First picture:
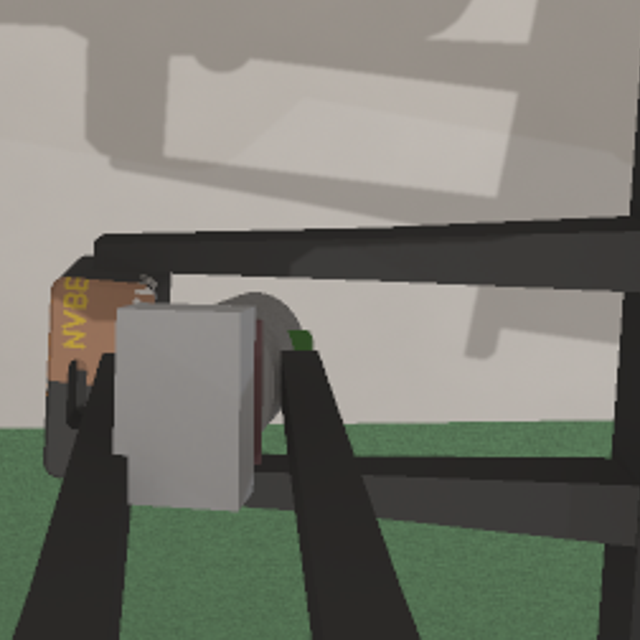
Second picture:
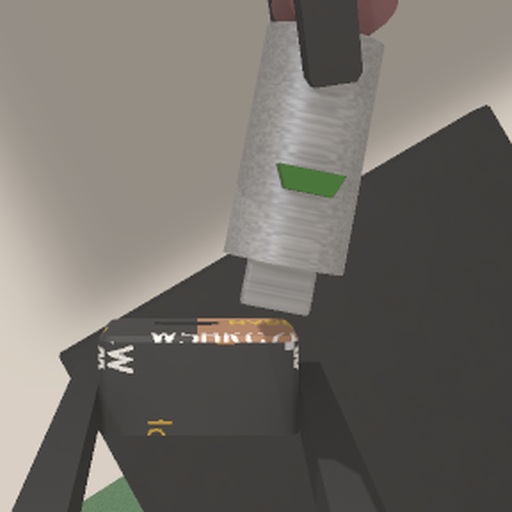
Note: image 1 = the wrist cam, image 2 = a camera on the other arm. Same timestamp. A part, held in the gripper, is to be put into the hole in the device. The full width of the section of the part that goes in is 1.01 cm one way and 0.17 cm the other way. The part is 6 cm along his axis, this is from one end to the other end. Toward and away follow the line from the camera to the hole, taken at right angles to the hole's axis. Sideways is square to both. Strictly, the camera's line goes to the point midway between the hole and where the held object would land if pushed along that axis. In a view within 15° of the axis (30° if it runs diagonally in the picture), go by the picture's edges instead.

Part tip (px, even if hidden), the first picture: (262, 348)

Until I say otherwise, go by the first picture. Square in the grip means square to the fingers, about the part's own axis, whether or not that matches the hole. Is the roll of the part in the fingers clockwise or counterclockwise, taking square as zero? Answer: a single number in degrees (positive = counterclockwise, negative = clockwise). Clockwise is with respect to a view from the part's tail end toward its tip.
-2
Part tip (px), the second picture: (274, 309)

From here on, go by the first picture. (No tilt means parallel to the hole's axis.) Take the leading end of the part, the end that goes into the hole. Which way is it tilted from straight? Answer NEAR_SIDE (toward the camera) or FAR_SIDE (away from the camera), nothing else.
FAR_SIDE

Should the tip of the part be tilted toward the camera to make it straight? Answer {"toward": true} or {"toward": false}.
{"toward": true}

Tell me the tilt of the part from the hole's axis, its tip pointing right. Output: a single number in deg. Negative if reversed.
8

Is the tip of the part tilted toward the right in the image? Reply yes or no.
yes
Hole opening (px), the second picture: (186, 323)
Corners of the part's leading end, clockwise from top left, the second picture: (241, 302), (305, 314), (307, 316), (242, 303)

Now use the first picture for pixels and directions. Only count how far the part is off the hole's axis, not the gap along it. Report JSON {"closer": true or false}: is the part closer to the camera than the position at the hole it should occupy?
{"closer": true}

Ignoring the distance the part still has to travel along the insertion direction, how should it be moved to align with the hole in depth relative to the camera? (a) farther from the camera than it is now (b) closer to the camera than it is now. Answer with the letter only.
a
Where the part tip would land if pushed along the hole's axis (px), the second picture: (274, 363)
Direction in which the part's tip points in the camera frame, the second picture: [-0.19, 0.98, -0.08]
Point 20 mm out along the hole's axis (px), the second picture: (186, 209)
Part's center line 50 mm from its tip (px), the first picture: (195, 394)
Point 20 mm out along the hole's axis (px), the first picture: (42, 441)

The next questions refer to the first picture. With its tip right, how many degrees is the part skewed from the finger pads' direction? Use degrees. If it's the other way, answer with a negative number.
11
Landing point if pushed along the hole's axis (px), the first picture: (267, 333)
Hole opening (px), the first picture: (76, 394)
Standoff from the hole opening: 7.6 mm
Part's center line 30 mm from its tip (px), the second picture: (312, 103)
